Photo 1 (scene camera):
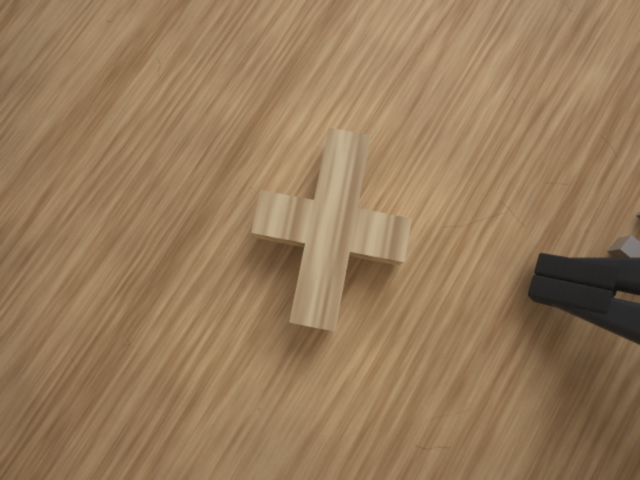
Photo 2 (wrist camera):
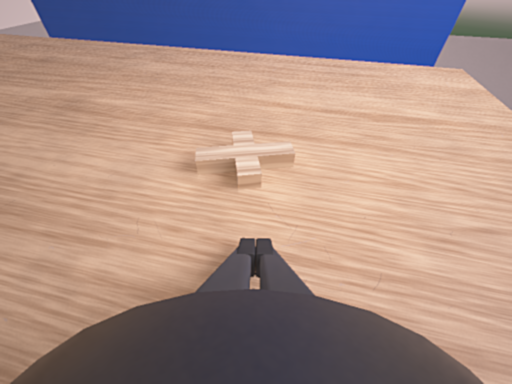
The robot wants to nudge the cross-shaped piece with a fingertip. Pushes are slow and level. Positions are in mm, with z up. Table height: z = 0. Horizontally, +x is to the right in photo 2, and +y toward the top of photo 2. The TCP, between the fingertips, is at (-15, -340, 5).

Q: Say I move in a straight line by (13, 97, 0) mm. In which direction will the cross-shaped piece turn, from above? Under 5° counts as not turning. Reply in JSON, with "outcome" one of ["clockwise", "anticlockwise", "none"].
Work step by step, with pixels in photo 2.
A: The push goes from (255, 248) to (269, 158).
In photo 2, it goes mostly up.
The center of mass is at (245, 157).
The push's line passes right of the center of mass.
Pushing up, right of the center of mass, turns it counterclockwise.
Answer: {"outcome": "anticlockwise"}

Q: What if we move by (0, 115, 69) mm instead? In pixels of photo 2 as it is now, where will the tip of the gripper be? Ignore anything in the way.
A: (256, 75)

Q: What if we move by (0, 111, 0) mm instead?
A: (255, 150)

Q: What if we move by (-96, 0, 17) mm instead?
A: (96, 231)

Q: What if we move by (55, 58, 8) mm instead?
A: (323, 181)

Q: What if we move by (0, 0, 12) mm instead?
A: (255, 237)

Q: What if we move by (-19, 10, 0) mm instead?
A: (228, 235)
